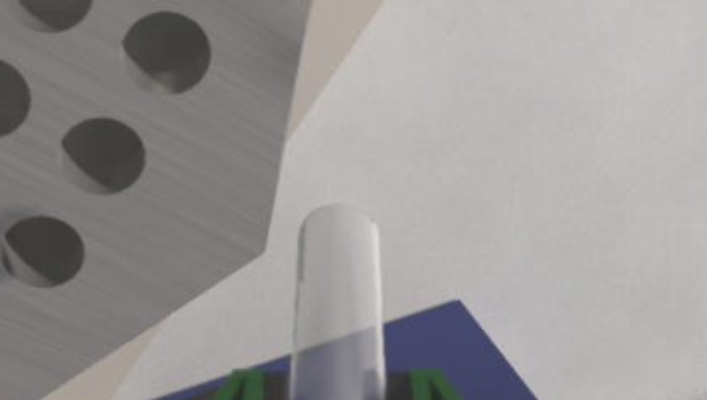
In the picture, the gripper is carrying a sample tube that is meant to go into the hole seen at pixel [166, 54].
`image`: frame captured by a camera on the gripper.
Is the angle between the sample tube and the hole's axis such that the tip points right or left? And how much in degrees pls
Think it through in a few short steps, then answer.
Tip at [338, 235]
30 mm back along its center line: [337, 370]
If it were straight, that would be at [375, 378]
The difference has a component of 36.2 px left
At about 9.36 px/mm, that's 36.2 / 9.36 = 3.9 mm
Its tail end leans asin(3.9 / 30) = 7° that way, so its tip points right
Final answer: right, 7°
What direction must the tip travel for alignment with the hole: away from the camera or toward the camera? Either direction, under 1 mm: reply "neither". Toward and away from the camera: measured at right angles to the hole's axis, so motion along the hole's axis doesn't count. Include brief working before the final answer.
Tip at [338, 235], hole at [166, 54]
Gap along the axis ≈ 25.9 mm
Pushed straight in, it lands at [313, 138]
Its miss has a component of 109.7 px away from the camera
Scale that way ≈ 6.92 px/mm
Offset = 109.7 / 6.92 = 15.9 mm
Final answer: toward
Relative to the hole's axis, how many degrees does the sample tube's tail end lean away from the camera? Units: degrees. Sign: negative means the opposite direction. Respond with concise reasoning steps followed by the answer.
Tip at [338, 235]
30 mm back along its center line: [337, 370]
If it were straight, that would be at [375, 378]
The difference has a component of 13.3 px toward the camera
At about 7.53 px/mm, that's 13.3 / 7.53 = 1.8 mm
Its tail end leans asin(1.8 / 30) = 3° that way, so its tip points away from the camera
Final answer: -3
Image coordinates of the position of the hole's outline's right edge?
[210, 46]
